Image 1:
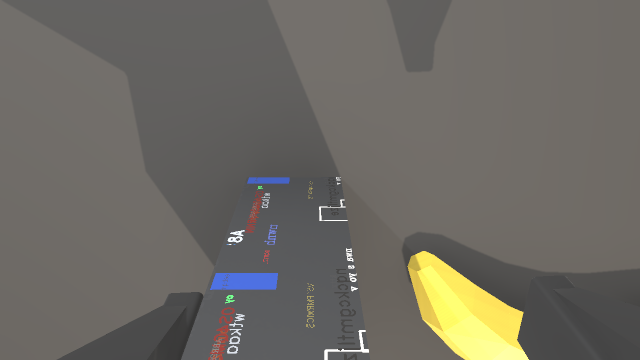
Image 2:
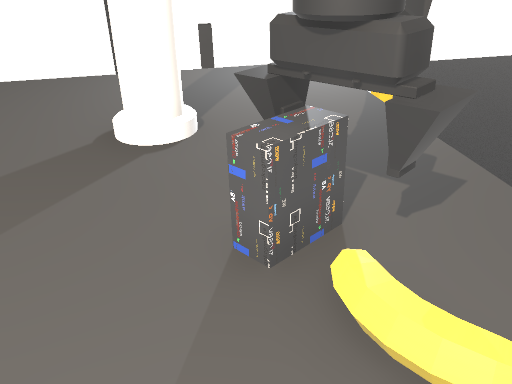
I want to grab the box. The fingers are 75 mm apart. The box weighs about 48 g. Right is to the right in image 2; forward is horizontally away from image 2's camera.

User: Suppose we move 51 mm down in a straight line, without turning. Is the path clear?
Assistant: No.
